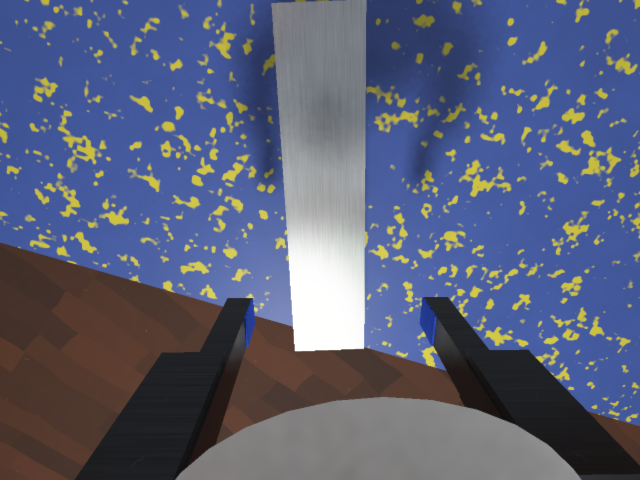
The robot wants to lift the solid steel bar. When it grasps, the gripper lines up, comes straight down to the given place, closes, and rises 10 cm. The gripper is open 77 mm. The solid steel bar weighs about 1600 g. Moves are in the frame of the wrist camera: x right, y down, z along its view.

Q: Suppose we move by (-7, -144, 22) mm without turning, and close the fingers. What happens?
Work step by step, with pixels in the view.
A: Open fingertips: (249, 27) and (395, 28)
Their height above the table: 6 mm
Way in: clear.
The fingers overlap it by 19 mm from their tips.
Width at the pads: 44 mm
Once gripped, the pads press on it head-on.
Weight: about 1600 g
Center of mass: (324, 198), 92 mm horizontally from the middle of where it's gripped
That's more twist than the pads can resist.
Answer: It swings in the fingers, since they grip too far from its center of mass.

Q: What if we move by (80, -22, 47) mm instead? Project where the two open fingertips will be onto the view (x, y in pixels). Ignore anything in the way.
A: (402, 258) and (529, 257)

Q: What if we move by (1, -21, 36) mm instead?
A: (268, 261) and (404, 261)

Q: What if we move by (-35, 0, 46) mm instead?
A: (210, 295) and (339, 294)

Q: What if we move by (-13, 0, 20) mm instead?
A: (237, 303) and (385, 302)

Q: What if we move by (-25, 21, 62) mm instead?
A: (234, 324) and (353, 323)

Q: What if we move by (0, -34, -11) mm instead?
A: (249, 237) and (428, 237)

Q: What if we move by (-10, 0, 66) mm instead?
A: (258, 290) and (376, 289)
